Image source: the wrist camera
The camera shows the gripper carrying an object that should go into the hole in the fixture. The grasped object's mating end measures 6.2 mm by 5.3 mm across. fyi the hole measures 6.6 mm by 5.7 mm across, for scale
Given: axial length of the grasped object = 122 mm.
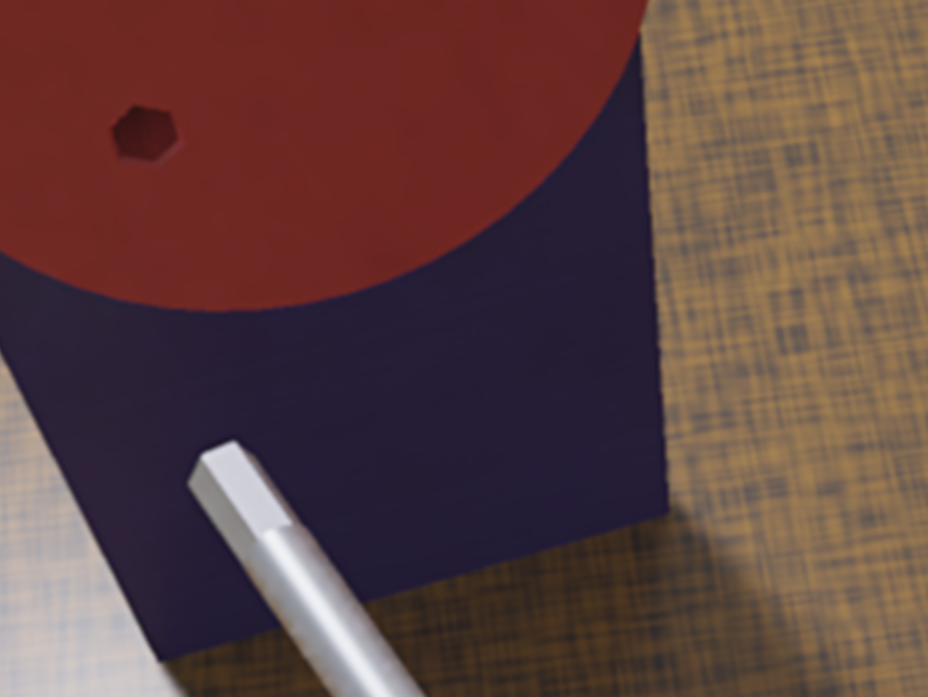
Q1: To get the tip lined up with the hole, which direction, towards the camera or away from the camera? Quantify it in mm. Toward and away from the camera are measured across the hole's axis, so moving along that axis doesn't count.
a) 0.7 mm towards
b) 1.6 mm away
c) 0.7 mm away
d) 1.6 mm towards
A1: b
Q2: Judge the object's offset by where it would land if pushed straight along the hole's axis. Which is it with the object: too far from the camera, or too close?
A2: Too close to the camera, 1.6 mm.
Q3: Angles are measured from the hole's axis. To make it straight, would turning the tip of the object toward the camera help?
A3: No
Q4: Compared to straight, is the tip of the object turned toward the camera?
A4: Yes
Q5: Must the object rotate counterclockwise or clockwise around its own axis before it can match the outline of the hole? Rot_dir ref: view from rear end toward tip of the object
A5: Clockwise
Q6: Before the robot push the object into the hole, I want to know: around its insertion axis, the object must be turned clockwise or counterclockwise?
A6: Clockwise
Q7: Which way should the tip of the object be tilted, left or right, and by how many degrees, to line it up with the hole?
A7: Right, 16 degrees
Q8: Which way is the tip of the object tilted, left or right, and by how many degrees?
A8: Left, 16 degrees
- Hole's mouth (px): [145, 137]
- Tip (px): [218, 467]
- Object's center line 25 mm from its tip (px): [368, 682]
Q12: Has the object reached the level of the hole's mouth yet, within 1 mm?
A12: No
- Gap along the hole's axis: 40.5 mm
